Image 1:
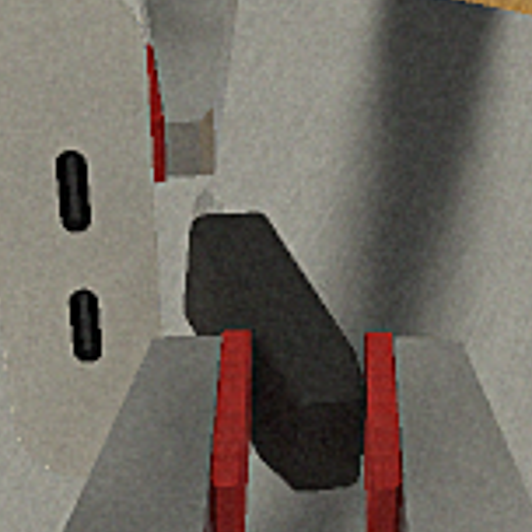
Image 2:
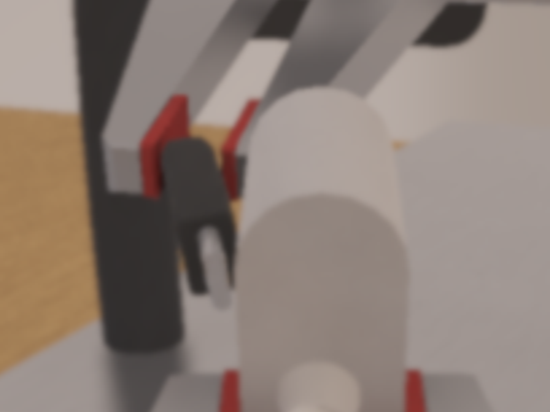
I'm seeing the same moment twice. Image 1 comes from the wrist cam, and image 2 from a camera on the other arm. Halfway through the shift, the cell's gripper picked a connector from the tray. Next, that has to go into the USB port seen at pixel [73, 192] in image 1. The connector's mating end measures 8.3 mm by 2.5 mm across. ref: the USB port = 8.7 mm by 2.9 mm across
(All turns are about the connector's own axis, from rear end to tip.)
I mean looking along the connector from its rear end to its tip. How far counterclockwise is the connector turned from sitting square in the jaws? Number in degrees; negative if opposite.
-7
